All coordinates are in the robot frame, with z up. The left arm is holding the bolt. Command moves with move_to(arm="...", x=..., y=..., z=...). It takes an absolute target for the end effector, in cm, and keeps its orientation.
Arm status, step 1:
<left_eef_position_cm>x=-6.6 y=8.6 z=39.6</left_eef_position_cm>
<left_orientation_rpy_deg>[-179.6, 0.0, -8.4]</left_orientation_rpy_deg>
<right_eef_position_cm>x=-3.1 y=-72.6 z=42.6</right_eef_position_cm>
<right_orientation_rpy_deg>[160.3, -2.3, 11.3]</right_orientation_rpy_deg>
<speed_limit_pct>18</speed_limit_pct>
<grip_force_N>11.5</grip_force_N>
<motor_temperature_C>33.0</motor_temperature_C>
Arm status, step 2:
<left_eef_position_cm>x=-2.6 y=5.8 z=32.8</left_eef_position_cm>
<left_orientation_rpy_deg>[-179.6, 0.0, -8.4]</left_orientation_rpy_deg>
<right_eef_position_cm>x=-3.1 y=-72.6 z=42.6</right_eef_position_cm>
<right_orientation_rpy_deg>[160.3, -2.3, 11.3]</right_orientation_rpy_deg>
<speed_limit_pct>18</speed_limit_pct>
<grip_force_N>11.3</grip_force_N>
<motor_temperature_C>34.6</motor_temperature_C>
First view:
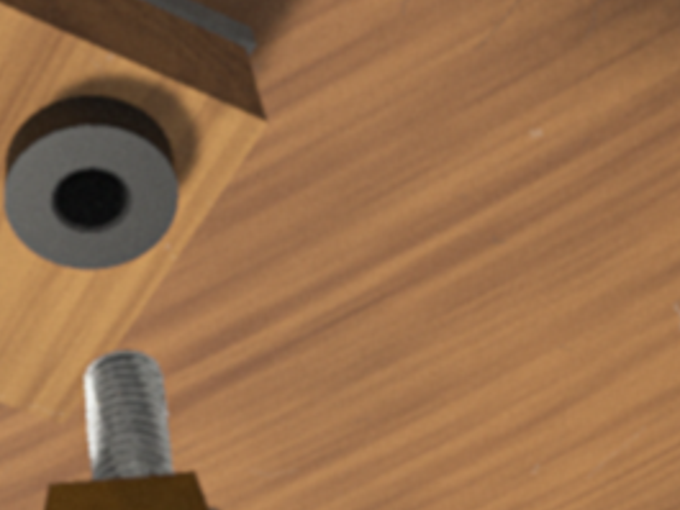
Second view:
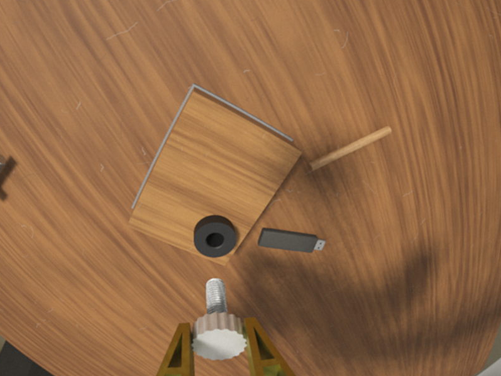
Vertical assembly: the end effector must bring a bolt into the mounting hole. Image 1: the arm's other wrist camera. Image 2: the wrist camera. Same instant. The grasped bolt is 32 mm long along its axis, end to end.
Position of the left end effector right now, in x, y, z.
x=-2.6 y=5.8 z=32.8
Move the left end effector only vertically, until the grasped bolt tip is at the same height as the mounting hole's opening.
move_to(arm="left", x=-2.6, y=5.8, z=29.9)
